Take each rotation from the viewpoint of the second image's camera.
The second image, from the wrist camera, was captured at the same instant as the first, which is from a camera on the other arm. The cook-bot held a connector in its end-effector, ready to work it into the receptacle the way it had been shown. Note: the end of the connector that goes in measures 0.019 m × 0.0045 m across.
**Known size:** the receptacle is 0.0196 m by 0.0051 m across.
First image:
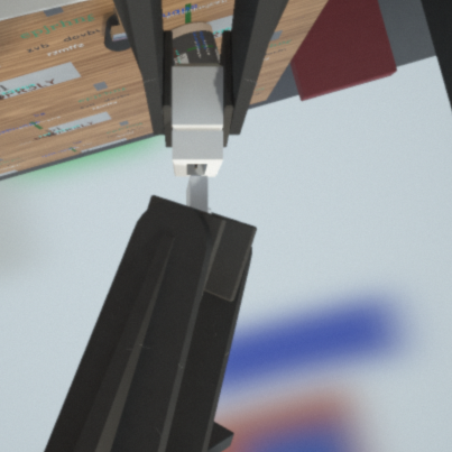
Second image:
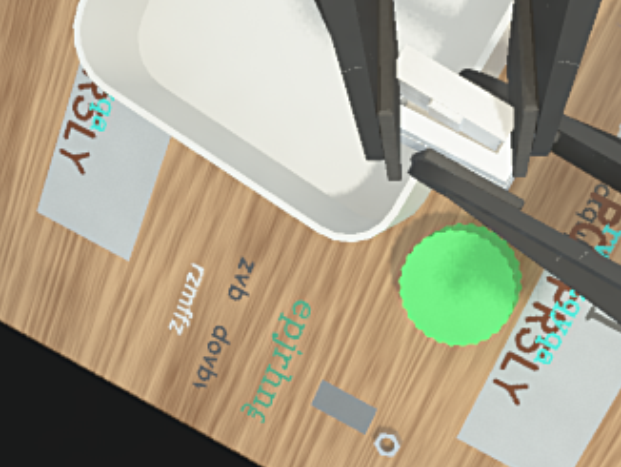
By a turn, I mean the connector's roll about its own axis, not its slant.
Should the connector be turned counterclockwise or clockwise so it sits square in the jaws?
counterclockwise
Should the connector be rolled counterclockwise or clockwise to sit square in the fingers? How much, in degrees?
counterclockwise, 32 degrees
